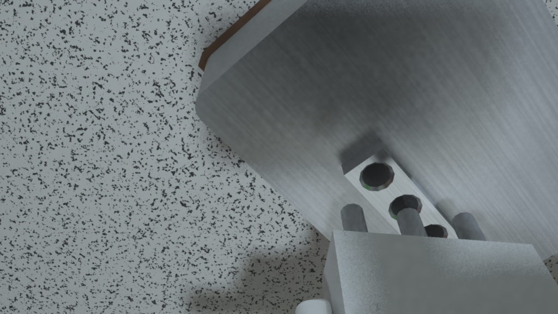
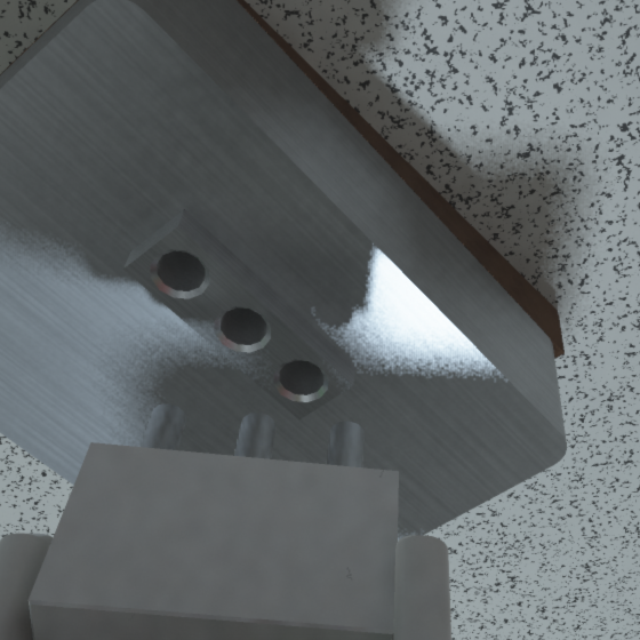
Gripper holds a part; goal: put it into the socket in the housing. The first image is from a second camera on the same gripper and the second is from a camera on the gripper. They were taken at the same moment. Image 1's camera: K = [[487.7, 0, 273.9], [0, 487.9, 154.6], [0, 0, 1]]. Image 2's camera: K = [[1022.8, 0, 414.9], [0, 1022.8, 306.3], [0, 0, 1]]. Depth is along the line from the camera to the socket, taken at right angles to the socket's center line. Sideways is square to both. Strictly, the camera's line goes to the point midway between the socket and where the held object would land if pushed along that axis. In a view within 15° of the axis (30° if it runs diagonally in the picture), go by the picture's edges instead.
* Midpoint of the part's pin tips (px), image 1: [407, 216]
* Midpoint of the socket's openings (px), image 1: [405, 208]
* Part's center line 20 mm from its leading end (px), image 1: [433, 290]
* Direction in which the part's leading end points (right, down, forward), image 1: [0.00, -0.54, 0.84]
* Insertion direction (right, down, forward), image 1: [-0.02, -0.51, 0.86]
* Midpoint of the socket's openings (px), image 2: [242, 329]
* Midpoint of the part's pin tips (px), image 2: [258, 426]
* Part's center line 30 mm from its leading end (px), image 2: [223, 602]
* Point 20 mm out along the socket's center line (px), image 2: [217, 426]
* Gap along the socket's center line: 12.1 mm
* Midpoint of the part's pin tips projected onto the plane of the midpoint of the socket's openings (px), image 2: [270, 368]
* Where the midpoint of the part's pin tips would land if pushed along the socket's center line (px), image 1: [394, 184]
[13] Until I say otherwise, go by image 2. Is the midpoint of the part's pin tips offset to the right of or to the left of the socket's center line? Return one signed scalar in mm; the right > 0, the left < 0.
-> 5.1
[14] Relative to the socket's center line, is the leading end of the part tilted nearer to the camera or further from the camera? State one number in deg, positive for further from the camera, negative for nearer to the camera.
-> 3
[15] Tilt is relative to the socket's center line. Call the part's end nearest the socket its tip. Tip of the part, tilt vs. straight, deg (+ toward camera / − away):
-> -3°
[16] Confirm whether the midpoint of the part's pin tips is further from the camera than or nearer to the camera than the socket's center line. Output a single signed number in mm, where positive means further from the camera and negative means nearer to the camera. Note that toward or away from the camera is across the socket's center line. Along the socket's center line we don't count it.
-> 5.8
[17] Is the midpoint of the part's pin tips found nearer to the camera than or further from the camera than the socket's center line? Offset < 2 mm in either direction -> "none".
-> Further
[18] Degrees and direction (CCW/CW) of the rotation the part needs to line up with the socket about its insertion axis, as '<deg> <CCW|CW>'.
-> 44 CW
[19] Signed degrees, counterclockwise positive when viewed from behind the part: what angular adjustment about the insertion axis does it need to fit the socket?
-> -44
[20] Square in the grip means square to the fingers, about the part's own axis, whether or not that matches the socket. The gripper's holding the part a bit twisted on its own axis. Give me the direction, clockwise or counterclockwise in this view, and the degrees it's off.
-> Clockwise, 7°
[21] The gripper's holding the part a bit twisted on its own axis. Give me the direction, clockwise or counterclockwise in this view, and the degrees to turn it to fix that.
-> Counterclockwise, 7°
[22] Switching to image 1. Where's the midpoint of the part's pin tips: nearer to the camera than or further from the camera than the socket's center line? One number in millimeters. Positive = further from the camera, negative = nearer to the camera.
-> -7.8
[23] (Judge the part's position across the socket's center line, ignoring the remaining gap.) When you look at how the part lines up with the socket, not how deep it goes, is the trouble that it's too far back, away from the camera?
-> No
